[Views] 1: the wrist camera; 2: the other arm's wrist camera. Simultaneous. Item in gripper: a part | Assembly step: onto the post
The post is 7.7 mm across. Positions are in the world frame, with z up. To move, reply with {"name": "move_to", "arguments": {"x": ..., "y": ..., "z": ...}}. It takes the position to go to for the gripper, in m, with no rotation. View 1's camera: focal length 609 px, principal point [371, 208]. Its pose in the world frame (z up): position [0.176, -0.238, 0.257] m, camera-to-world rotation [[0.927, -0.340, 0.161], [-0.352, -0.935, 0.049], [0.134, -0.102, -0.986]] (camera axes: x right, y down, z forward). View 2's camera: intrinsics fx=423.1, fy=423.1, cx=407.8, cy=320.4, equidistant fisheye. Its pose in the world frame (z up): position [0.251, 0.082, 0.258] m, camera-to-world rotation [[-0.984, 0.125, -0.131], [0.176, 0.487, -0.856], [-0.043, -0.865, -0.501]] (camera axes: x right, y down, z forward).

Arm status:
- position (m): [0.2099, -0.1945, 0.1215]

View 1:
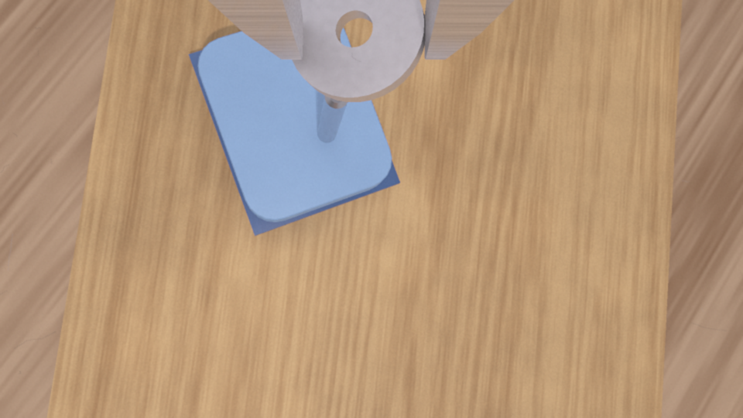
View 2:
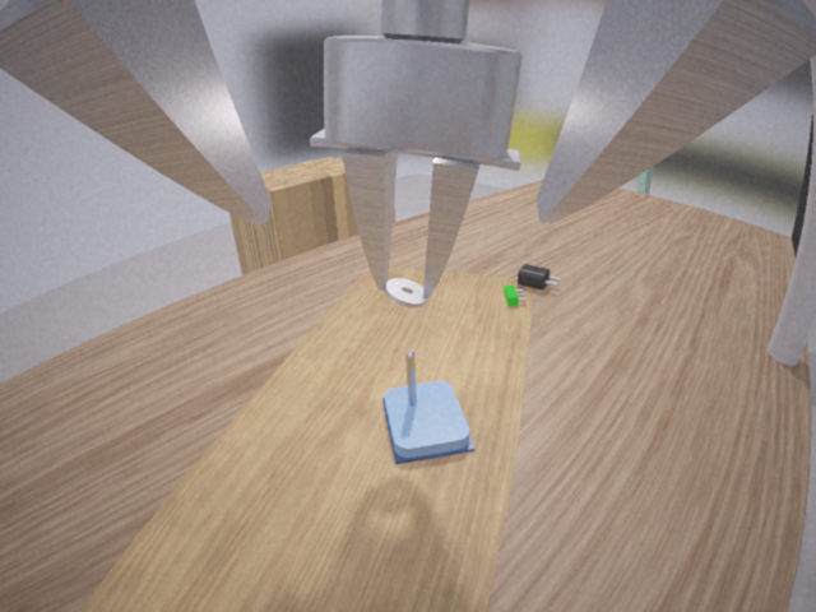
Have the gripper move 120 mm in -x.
{"name": "move_to", "arguments": {"x": 0.0899, "y": -0.1945, "z": 0.1215}}
